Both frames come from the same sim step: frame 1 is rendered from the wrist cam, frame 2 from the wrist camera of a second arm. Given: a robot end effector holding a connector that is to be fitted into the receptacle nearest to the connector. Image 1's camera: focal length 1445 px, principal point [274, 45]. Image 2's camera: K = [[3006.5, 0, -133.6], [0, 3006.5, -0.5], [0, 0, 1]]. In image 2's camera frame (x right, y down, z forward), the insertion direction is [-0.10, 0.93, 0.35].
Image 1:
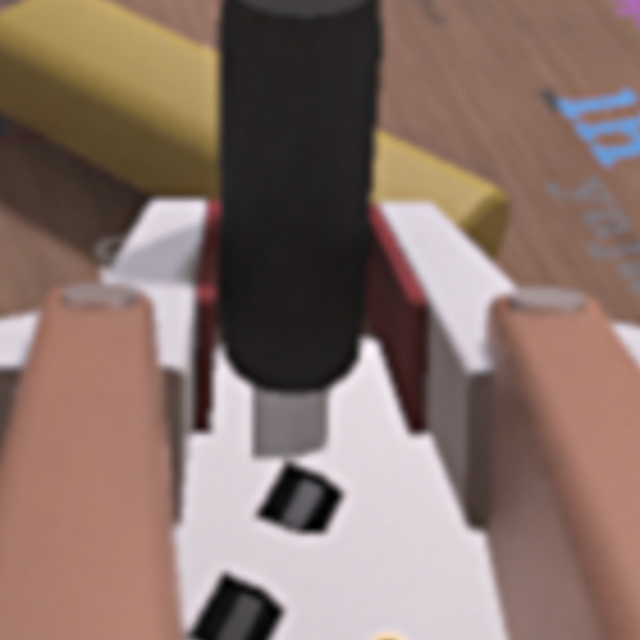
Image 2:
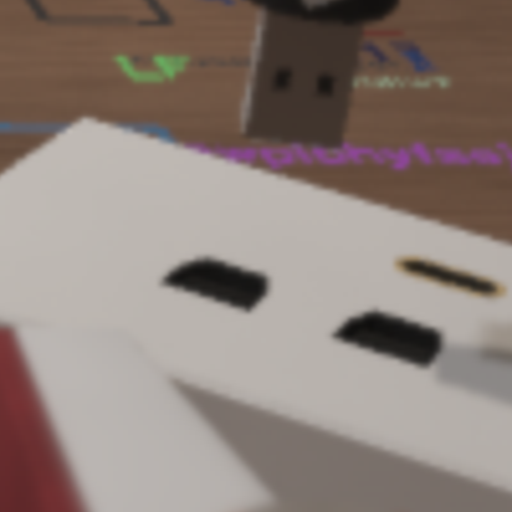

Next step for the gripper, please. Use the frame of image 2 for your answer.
Twist the connector 25° clockwise, as seen from its rear end. Shift the connector 4 mm left and 2 mm away from the camera. Then guide it straight in.
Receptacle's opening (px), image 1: [302, 500]
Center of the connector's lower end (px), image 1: [289, 427]
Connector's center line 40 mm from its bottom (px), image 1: [298, 106]
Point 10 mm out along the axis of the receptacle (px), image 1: [306, 437]
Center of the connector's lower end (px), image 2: [289, 128]
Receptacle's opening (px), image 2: [220, 281]
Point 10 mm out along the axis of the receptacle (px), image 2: [237, 174]
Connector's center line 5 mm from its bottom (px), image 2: [299, 73]
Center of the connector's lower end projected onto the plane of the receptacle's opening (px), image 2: [261, 296]
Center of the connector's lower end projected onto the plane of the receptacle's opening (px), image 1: [283, 527]

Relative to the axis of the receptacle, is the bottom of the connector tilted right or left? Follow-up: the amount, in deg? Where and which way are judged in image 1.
Right, 1°

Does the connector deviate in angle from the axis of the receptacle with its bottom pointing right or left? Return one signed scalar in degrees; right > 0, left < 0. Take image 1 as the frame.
1
